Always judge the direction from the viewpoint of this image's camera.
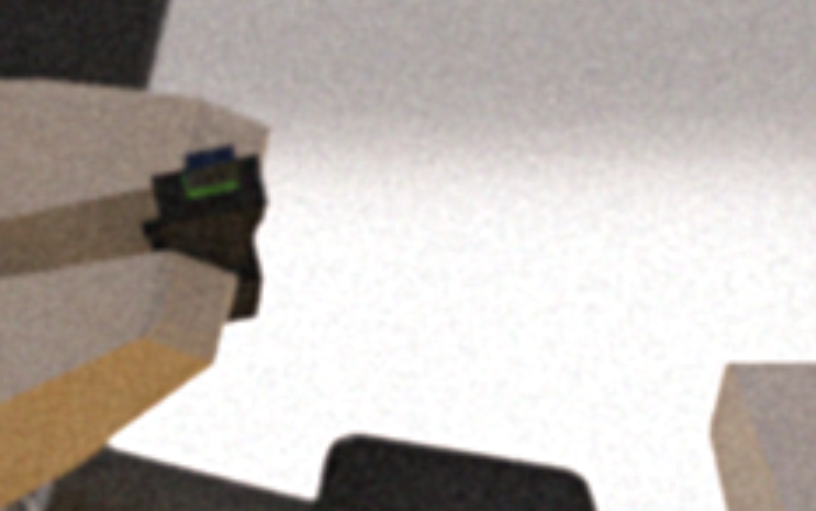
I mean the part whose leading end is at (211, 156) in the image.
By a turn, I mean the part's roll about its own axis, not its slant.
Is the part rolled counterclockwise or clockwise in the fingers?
counterclockwise
